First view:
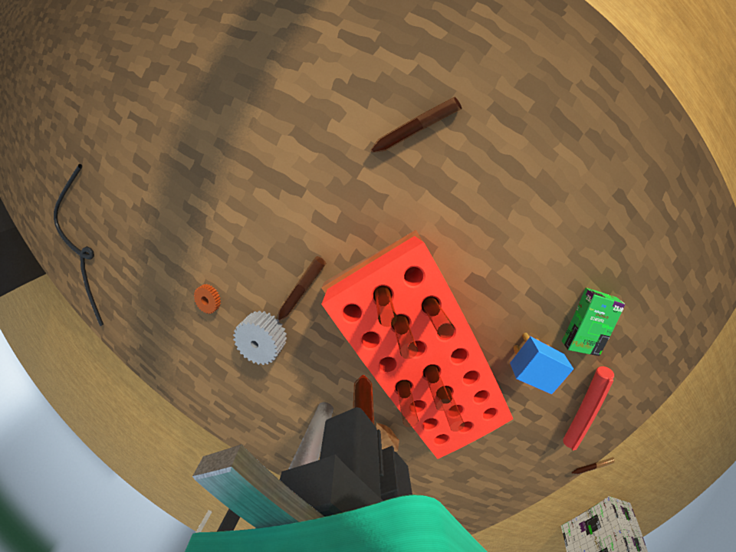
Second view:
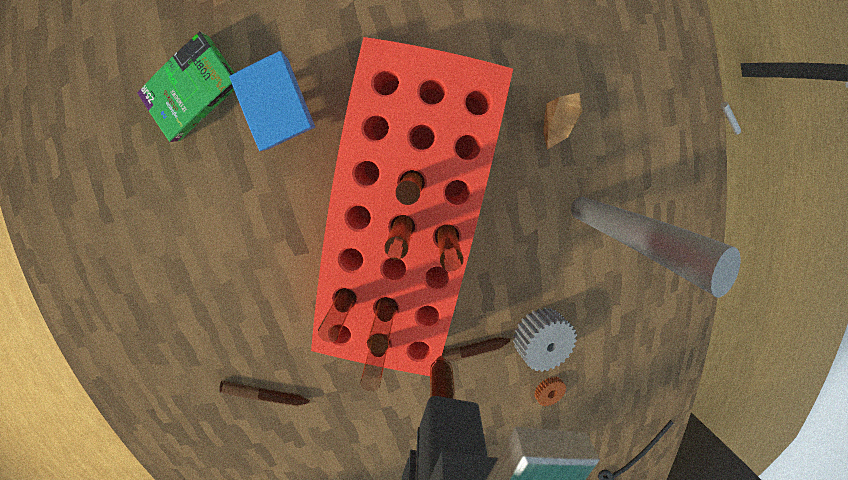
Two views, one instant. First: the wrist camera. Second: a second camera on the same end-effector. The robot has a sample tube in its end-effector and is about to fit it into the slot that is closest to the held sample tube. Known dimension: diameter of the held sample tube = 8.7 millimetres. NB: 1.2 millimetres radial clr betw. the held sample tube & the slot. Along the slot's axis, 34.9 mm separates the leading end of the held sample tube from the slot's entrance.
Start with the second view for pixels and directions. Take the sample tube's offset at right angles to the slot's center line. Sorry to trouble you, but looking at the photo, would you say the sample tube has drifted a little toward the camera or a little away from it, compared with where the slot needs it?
away
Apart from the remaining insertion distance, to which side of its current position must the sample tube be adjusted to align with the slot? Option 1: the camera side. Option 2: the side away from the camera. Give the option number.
1
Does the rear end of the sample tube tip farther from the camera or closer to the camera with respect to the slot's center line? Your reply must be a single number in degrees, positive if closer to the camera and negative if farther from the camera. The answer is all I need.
0
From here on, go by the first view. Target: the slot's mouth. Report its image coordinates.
x=370, y=340
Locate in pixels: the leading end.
x=363, y=376
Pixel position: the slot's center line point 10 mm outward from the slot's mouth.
x=371, y=348
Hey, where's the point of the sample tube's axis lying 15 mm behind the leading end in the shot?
x=363, y=394
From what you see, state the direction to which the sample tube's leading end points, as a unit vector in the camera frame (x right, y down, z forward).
[0.00, -0.26, 0.97]
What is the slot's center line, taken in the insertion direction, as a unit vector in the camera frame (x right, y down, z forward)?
[0.00, -0.26, 0.97]
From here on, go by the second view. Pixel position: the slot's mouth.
x=427, y=316
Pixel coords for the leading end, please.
x=440, y=358
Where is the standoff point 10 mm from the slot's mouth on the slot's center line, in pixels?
x=427, y=326
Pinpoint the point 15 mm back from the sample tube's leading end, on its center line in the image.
x=441, y=379
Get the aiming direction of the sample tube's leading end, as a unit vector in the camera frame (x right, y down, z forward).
[0.00, -0.26, 0.97]
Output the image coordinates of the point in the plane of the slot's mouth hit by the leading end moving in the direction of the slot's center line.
x=438, y=319
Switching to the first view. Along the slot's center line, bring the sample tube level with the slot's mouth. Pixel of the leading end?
x=362, y=344
